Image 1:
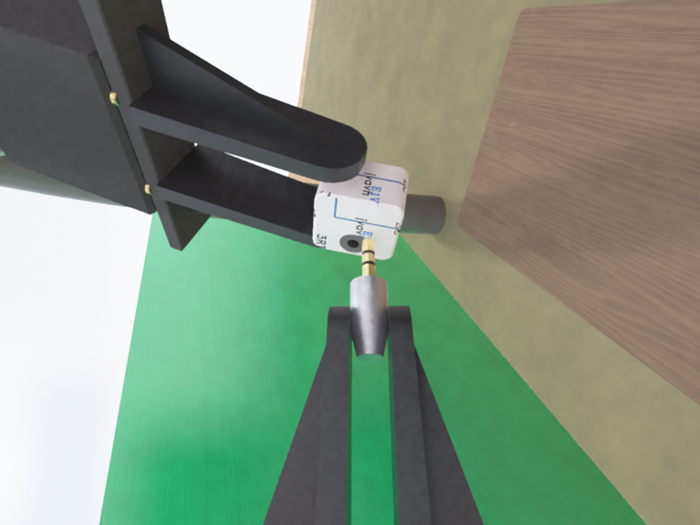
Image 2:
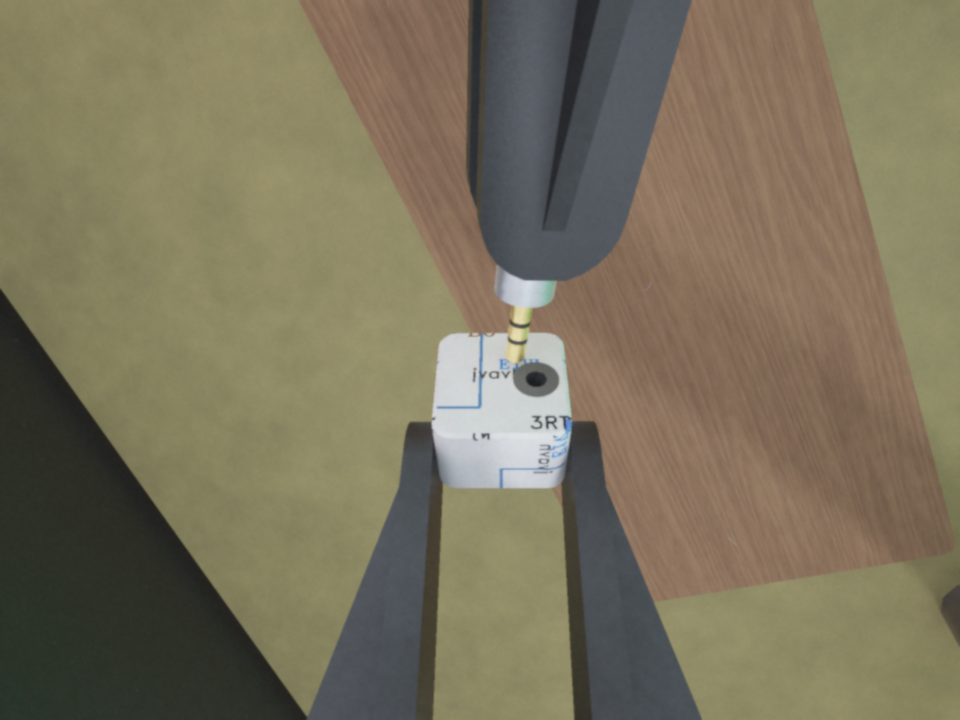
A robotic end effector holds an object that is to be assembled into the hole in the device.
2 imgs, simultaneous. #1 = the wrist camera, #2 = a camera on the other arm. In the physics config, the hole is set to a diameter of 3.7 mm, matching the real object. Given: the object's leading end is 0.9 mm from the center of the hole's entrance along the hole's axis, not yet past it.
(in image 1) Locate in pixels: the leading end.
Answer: (368, 240)

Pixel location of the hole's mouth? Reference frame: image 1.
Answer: (353, 243)

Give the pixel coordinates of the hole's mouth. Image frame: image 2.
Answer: (536, 379)

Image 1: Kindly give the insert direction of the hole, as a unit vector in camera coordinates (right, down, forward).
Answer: [0.16, -0.78, 0.61]

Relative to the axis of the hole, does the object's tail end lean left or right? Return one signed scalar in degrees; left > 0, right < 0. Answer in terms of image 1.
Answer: -9

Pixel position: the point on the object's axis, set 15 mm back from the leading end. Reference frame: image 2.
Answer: (524, 286)

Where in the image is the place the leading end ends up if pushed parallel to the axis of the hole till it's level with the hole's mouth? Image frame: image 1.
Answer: (368, 238)

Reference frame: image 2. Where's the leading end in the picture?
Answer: (514, 358)

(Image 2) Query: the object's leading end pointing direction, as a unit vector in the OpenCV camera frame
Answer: [-0.07, 0.79, 0.61]

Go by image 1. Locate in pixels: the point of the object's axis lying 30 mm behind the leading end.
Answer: (369, 341)

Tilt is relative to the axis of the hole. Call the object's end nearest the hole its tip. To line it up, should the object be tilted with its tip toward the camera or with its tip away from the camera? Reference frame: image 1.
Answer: Tilt it 6° with its tip away from the camera.

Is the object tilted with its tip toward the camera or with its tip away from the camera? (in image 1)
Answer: It's tilted 6° with its tip toward the camera.

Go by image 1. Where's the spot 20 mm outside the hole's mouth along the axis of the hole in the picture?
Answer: (341, 300)

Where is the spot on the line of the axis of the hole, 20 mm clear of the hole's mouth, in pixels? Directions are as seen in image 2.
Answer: (541, 291)

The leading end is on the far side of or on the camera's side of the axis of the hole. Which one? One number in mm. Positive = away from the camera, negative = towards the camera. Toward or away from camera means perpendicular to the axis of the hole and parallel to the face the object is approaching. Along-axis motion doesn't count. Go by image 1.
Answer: -4

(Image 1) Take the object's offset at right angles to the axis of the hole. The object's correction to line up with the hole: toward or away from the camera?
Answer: Away

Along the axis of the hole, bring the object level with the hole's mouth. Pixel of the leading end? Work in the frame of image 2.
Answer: (514, 362)
